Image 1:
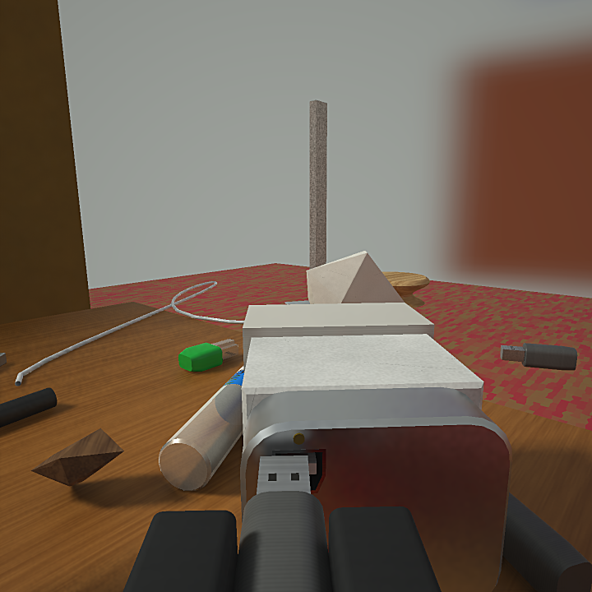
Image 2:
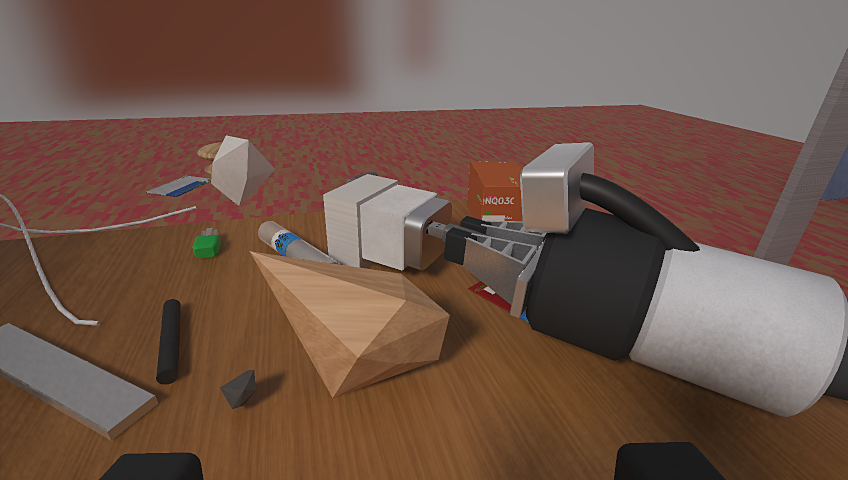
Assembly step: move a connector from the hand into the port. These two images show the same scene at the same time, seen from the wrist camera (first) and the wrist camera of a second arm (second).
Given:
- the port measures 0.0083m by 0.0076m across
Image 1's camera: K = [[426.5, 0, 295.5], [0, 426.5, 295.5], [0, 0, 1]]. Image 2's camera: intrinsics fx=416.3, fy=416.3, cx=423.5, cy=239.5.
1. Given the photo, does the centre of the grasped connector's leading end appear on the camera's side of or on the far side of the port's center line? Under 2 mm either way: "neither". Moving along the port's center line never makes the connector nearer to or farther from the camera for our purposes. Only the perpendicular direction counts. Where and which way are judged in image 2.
camera's side

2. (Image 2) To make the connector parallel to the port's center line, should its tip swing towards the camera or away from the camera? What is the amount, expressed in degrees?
0°

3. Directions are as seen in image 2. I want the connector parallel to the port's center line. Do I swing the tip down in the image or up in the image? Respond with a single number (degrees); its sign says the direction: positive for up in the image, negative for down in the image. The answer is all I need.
-3
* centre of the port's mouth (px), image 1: (299, 472)
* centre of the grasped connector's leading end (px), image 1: (284, 473)
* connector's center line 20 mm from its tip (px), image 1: (283, 576)
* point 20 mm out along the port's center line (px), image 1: (307, 563)
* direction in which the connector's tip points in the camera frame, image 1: [-0.02, -0.24, 0.97]
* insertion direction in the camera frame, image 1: [-0.04, -0.20, 0.98]
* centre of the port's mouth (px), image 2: (428, 227)
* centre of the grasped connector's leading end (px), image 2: (430, 228)
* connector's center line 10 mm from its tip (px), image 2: (443, 232)
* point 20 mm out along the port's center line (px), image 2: (455, 234)
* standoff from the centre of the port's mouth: 0.27 cm
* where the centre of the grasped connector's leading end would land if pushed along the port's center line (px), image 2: (427, 227)
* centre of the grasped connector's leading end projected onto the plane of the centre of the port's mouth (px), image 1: (284, 464)

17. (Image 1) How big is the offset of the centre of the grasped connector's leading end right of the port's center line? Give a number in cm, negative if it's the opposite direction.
-0.26
